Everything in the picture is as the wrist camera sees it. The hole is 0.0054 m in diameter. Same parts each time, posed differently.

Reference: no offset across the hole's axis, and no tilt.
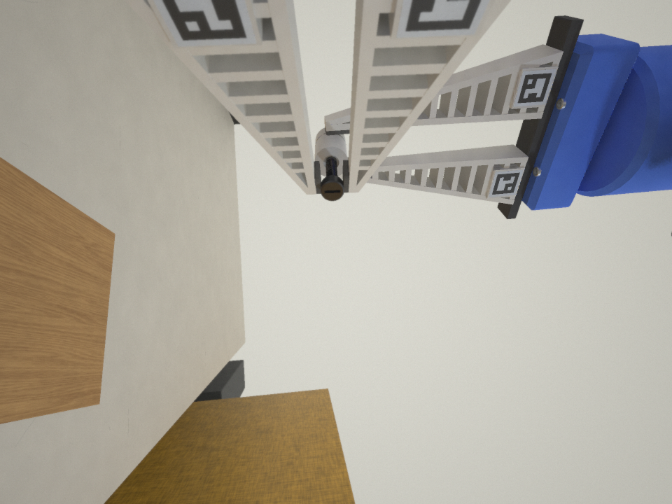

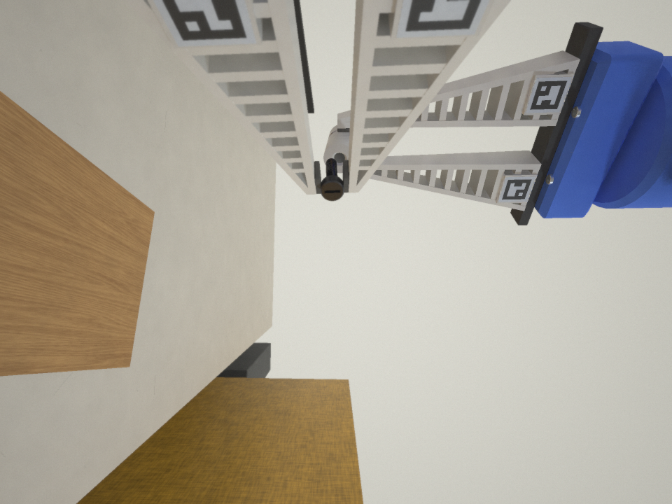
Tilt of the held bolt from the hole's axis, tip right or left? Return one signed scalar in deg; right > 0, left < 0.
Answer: -6.8

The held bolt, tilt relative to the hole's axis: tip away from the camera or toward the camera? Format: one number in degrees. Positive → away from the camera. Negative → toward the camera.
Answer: 2.5

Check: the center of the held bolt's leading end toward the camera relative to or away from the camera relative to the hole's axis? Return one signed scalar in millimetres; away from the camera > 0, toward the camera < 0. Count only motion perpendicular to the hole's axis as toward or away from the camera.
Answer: -2

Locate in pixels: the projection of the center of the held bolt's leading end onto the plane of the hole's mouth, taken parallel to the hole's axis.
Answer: (333, 153)

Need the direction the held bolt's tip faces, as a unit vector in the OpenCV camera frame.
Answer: [-0.02, -0.63, 0.77]

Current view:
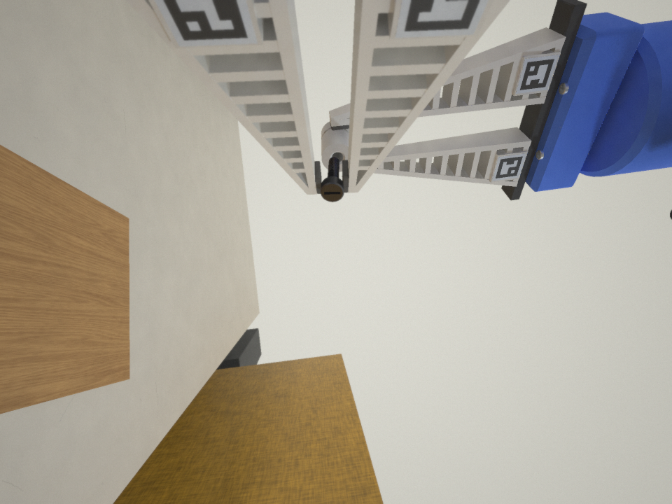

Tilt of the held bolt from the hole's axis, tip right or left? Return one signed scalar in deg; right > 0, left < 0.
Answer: 3.5

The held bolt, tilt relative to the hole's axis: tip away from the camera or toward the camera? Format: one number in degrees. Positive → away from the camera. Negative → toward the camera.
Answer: 2.3

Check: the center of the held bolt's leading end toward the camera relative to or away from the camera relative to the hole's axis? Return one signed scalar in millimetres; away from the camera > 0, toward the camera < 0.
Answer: -3

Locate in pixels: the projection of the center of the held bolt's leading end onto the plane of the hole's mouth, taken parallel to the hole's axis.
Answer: (333, 153)

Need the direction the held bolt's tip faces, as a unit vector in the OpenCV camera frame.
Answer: [0.03, -0.67, 0.74]
